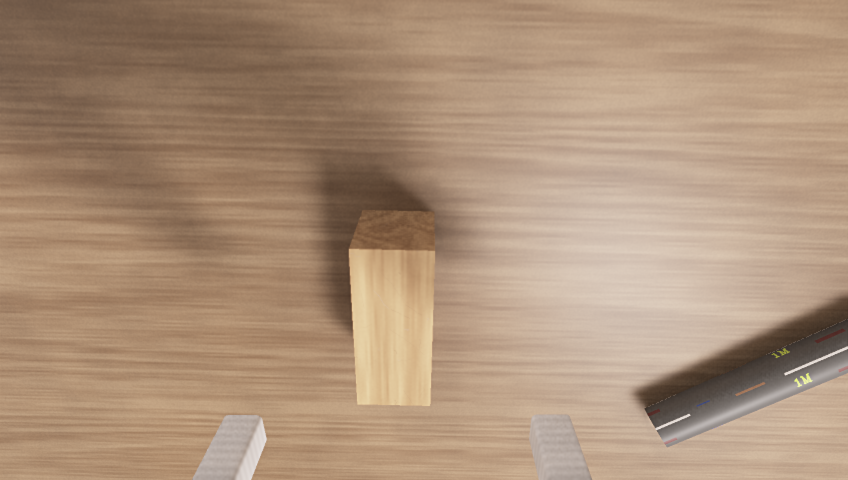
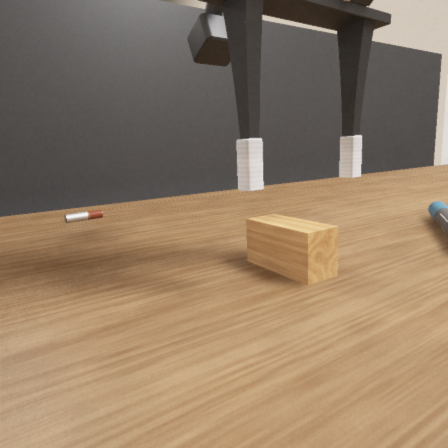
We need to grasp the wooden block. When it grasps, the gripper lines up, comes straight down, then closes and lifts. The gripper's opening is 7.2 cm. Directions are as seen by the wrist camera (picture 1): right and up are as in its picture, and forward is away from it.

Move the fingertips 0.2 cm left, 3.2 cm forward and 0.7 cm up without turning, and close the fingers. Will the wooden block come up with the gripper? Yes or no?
Yes

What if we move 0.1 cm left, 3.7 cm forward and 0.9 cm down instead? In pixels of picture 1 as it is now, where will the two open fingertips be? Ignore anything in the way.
(297, 411) and (502, 410)

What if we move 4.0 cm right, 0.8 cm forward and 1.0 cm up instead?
(412, 381) and (662, 380)

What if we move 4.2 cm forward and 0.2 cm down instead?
(304, 386) and (503, 386)

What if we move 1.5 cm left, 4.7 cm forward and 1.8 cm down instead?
(267, 426) and (460, 425)
